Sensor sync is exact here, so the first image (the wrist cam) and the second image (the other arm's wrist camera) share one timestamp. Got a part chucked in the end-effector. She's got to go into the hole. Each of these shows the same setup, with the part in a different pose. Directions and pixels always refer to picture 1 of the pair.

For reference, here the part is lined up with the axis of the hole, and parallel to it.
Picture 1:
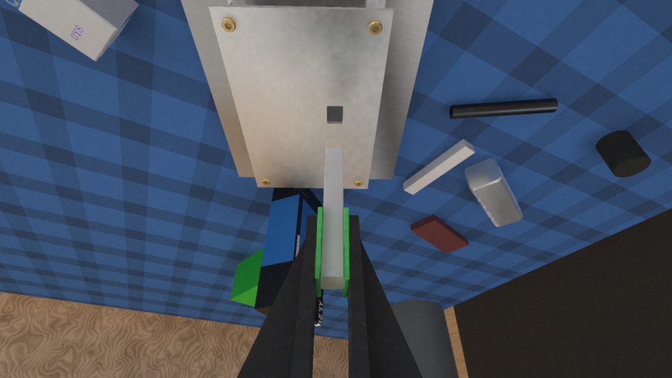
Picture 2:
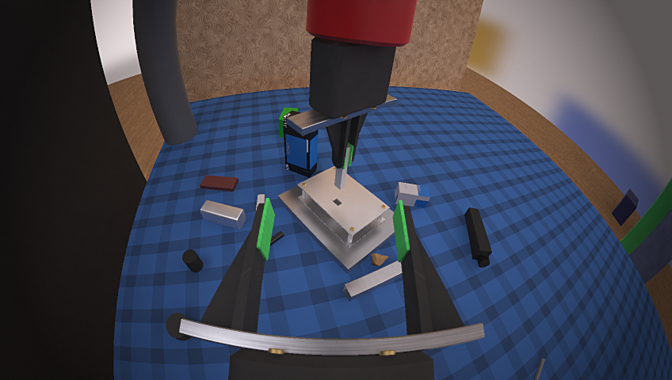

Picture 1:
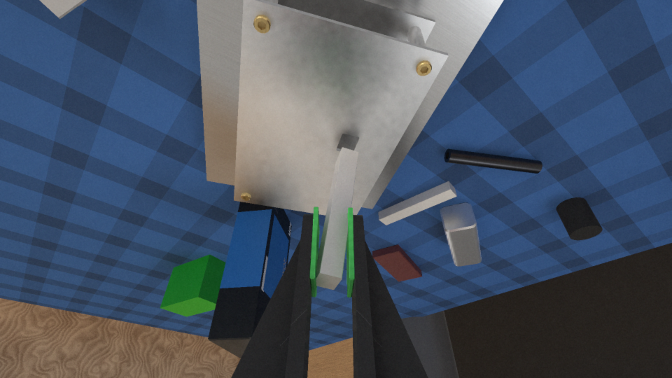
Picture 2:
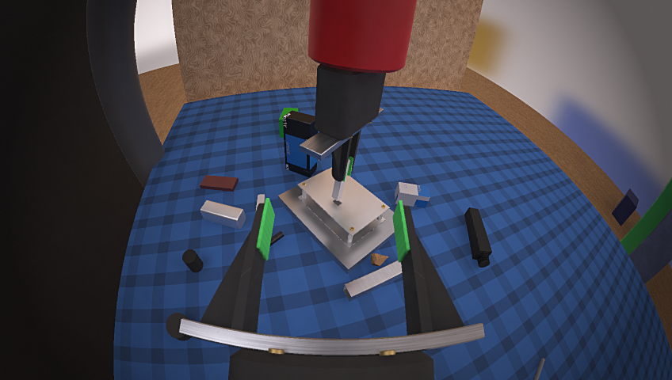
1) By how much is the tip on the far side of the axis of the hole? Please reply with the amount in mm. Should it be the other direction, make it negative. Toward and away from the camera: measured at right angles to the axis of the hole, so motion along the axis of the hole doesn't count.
+2.1

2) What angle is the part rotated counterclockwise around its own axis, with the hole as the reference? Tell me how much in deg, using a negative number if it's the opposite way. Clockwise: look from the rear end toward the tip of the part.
0
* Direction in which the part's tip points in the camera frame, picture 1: [0.13, -0.77, 0.63]
